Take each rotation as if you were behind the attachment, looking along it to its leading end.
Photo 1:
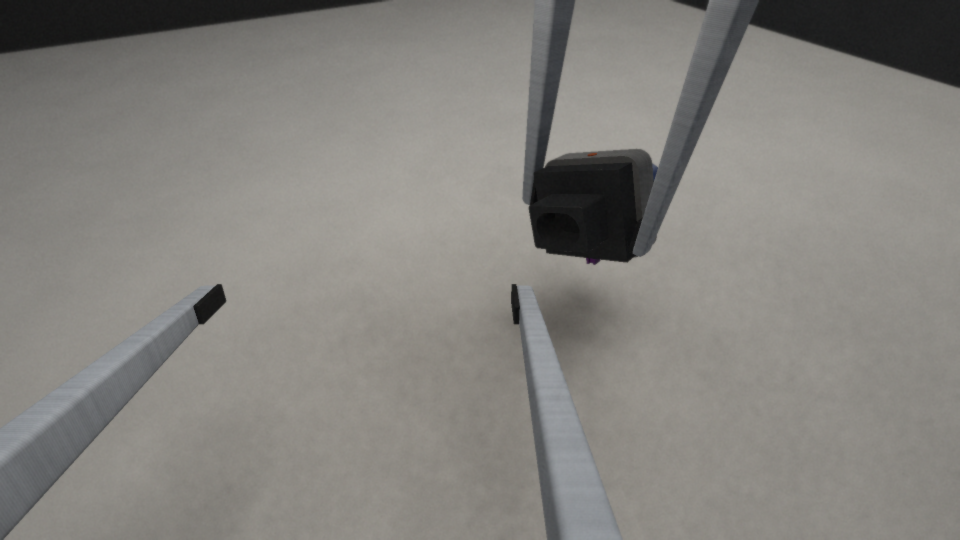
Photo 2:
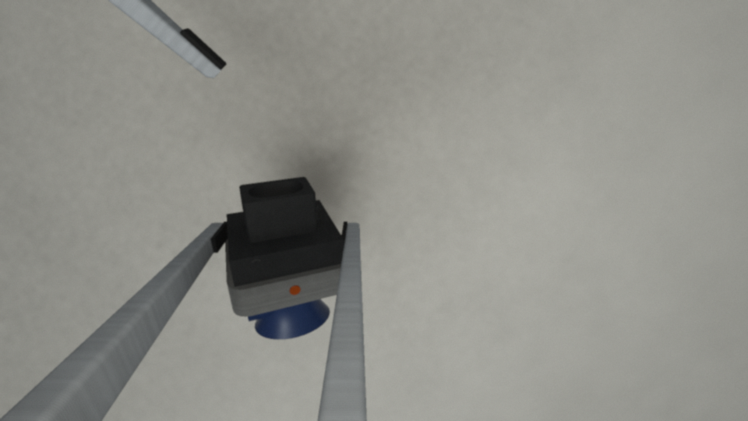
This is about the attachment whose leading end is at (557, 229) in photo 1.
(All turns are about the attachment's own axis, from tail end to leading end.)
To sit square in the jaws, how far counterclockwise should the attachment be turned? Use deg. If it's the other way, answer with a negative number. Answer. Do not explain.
21
